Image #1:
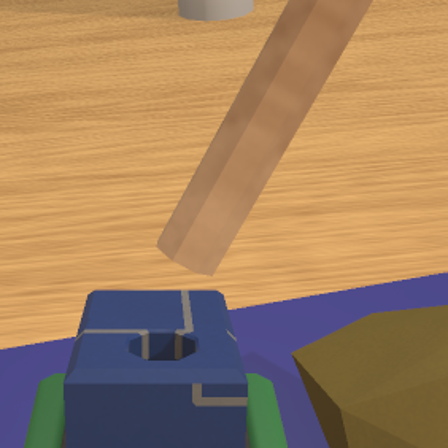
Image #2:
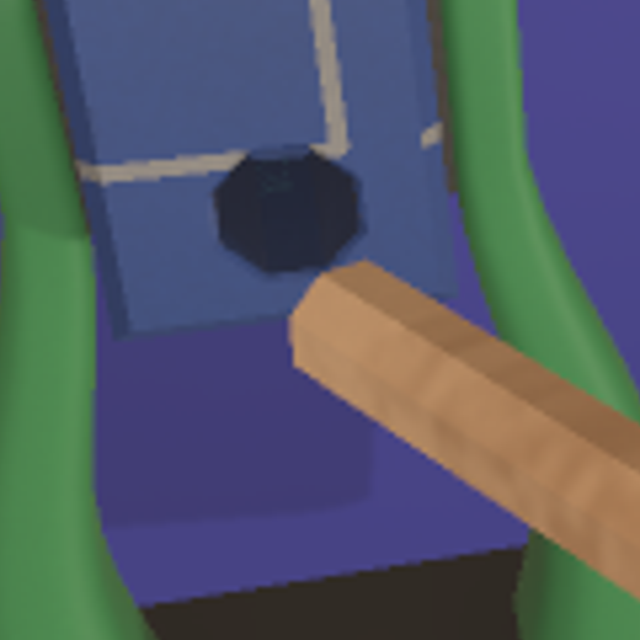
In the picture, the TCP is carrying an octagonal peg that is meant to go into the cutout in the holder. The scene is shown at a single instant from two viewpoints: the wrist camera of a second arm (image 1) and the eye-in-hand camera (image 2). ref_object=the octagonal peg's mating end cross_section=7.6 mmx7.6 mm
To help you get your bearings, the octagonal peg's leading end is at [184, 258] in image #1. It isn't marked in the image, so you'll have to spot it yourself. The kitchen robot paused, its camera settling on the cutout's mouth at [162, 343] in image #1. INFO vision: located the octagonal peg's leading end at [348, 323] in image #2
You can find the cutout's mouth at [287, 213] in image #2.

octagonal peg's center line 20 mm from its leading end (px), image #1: [268, 108]
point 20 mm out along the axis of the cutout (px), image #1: [162, 192]
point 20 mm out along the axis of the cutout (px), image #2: [306, 364]
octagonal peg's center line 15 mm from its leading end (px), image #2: [493, 416]
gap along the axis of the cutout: 12.3 mm
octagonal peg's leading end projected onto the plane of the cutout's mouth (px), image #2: [334, 235]
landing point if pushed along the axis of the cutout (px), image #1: [183, 350]
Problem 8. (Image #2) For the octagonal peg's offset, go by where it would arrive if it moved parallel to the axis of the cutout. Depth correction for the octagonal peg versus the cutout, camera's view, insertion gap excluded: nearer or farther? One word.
nearer
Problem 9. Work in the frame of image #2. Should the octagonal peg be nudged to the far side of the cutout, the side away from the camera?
No
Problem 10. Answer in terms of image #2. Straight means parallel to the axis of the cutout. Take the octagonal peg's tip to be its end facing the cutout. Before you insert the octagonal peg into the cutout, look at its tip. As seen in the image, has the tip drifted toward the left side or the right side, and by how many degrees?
The left side, 28 degrees
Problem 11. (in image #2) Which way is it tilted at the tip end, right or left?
left
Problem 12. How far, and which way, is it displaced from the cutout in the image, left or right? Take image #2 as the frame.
2.7 mm right
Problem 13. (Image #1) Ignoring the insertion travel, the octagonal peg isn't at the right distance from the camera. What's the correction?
Move it farther from the camera.
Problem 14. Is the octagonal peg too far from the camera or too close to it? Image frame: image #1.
Too close to the camera, by 1.8 mm.
